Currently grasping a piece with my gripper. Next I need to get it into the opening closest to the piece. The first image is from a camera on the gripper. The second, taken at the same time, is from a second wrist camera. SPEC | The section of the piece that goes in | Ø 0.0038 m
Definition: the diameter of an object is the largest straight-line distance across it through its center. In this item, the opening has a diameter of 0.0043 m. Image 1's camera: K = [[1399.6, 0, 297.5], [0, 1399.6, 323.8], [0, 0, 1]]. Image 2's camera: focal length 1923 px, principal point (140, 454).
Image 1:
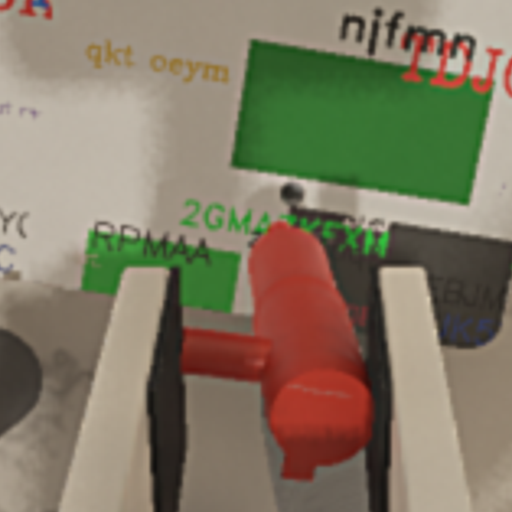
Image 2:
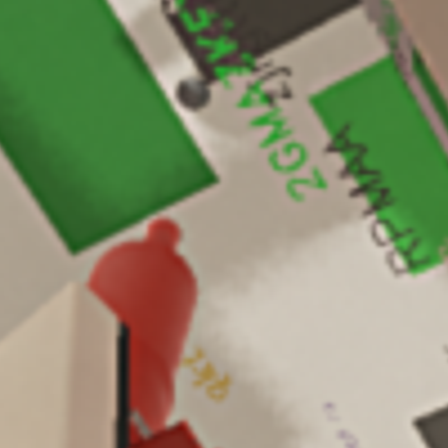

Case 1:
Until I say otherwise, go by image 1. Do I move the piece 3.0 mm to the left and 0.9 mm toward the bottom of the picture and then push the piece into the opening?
No. That move goes the wrong way. Tilt the piece's back end 2° to the left and 3° toward the top of the picture, pivoting on its tip. Move the piece 3.0 mm to the right and 0.9 mm toward the bottom of the picture. Then push it straight in.
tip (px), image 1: (279, 232)
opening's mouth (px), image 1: (292, 193)
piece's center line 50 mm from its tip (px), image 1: (308, 354)
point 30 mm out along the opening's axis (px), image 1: (298, 233)
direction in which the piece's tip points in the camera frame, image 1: [-0.08, -0.34, 0.94]
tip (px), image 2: (163, 233)
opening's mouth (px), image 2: (192, 94)
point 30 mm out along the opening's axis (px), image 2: (156, 195)
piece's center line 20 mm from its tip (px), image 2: (137, 307)
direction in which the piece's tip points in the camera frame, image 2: [0.14, -0.46, 0.88]
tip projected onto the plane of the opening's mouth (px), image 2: (203, 117)
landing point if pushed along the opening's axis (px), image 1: (274, 188)
